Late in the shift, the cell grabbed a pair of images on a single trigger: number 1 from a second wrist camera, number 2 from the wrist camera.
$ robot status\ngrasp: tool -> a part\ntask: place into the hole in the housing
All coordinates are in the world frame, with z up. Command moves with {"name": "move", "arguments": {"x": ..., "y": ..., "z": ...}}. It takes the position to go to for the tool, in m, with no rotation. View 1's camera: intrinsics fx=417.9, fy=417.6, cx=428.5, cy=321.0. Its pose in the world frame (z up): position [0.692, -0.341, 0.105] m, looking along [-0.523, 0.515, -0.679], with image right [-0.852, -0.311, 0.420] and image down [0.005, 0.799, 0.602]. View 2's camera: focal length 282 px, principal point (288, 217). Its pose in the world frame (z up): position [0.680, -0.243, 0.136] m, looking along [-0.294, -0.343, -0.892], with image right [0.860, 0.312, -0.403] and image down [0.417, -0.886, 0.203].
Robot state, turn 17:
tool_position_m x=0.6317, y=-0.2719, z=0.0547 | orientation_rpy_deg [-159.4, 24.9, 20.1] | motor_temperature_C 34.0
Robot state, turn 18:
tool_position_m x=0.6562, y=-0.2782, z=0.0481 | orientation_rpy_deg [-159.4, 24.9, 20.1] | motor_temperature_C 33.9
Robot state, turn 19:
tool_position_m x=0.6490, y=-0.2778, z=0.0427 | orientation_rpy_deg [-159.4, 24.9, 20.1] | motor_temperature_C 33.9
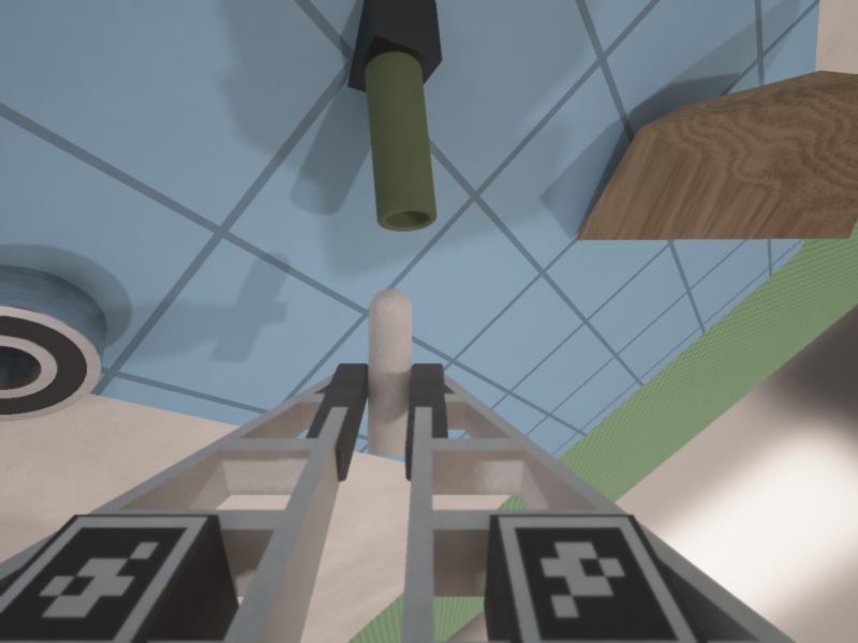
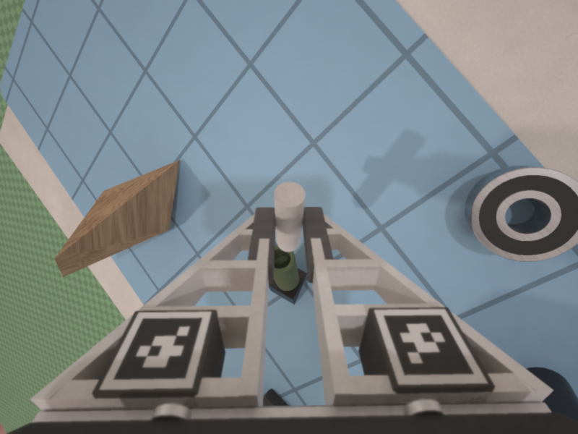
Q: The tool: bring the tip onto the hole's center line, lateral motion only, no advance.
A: {"name": "move", "arguments": {"x": 0.6445, "y": -0.2799, "z": 0.0446}}
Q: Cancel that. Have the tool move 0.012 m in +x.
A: {"name": "move", "arguments": {"x": 0.6610, "y": -0.2778, "z": 0.0427}}
